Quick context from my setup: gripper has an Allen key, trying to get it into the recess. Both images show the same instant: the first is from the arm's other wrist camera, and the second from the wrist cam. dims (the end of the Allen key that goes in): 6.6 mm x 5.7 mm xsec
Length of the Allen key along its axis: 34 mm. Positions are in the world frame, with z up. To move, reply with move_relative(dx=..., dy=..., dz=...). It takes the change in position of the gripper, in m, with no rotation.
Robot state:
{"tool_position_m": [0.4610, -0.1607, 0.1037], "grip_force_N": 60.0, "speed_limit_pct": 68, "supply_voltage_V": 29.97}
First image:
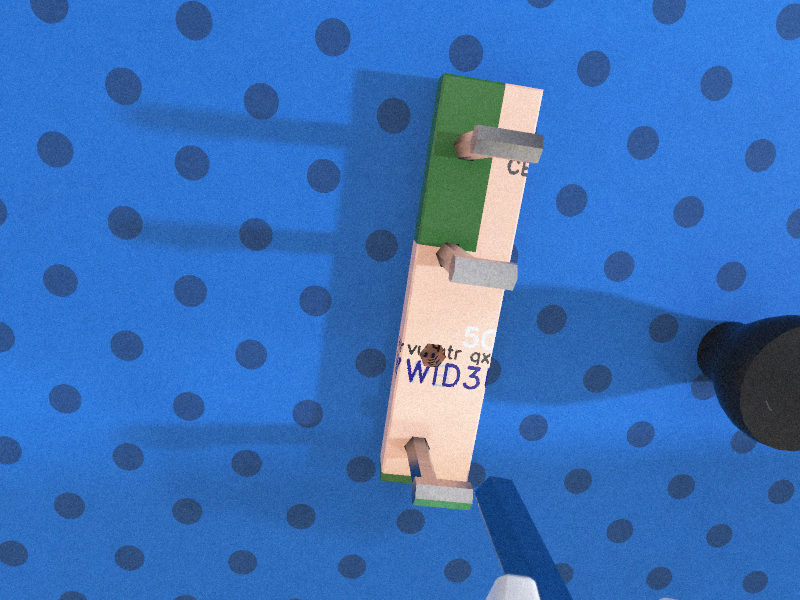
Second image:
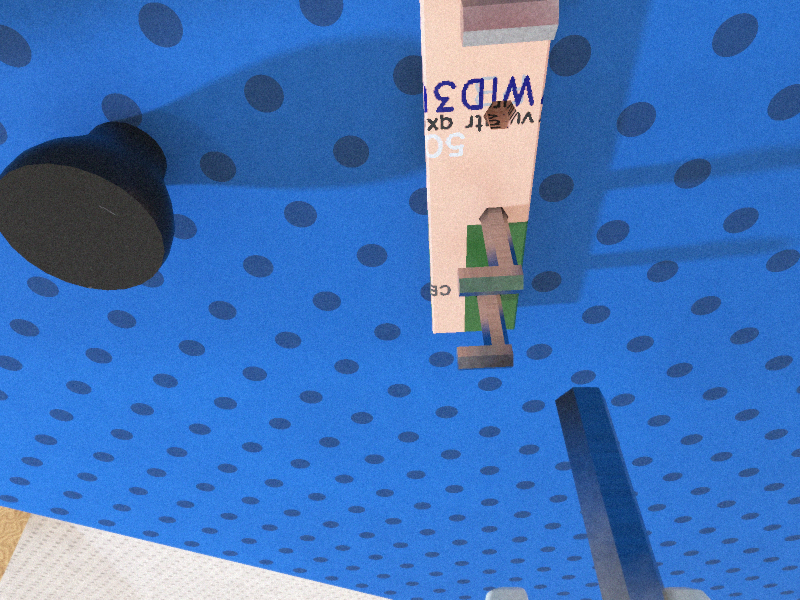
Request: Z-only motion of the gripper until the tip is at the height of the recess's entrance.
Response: move_relative(dx=0.0000, dy=0.0000, dz=-0.0708)
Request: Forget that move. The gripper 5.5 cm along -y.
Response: move_relative(dx=0.0000, dy=-0.0550, dz=0.0000)
